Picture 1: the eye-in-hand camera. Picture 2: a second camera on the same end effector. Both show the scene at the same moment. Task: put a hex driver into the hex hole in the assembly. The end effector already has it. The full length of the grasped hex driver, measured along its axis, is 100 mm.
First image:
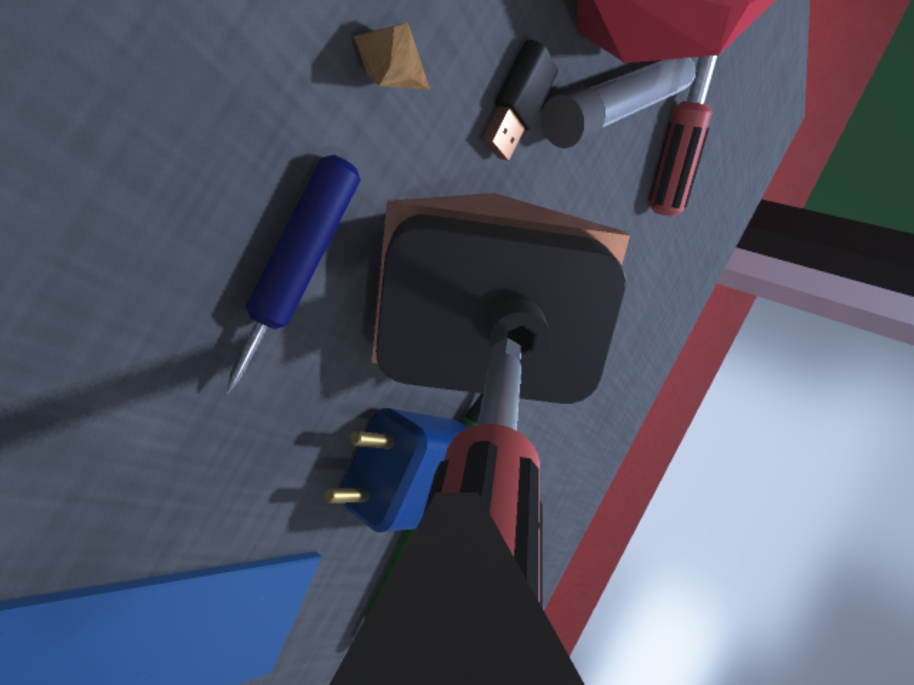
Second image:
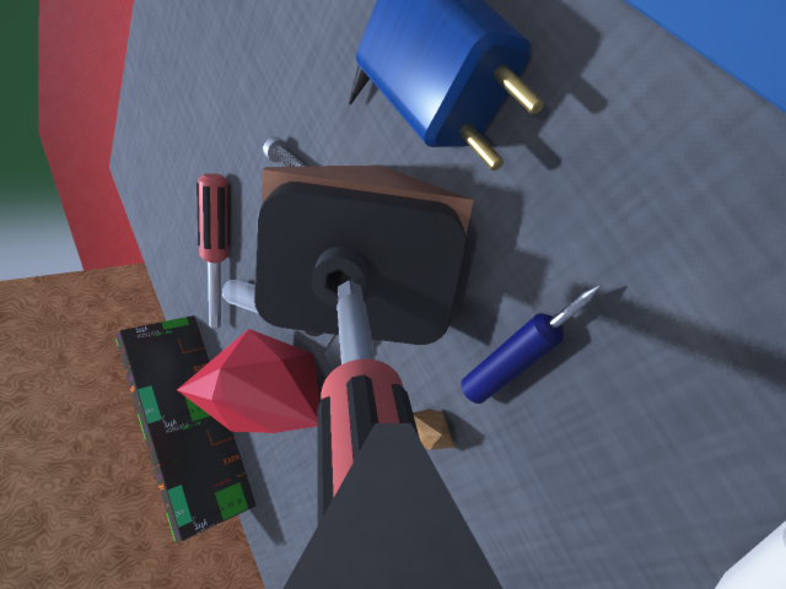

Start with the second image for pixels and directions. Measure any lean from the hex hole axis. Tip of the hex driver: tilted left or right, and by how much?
Left by 8°
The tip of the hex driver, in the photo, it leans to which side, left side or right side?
left
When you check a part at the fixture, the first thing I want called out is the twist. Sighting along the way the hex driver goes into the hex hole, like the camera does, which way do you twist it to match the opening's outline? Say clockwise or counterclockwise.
clockwise
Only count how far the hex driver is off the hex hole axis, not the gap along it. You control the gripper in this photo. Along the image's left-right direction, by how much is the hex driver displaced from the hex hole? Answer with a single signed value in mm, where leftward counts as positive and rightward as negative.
-3.8 mm
